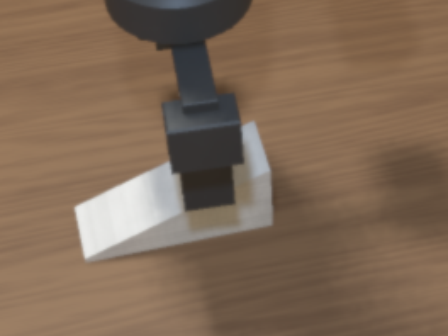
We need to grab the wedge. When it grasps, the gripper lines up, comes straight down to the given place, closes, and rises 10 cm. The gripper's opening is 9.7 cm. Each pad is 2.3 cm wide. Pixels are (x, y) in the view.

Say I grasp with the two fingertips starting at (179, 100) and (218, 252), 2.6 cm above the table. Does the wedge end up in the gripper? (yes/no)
yes
